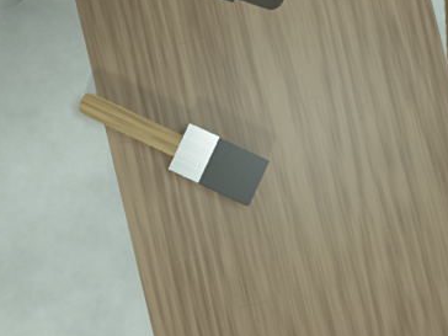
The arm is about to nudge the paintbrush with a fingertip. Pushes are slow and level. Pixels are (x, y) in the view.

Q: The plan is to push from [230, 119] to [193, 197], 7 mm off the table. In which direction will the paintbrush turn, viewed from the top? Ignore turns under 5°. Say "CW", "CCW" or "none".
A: CW
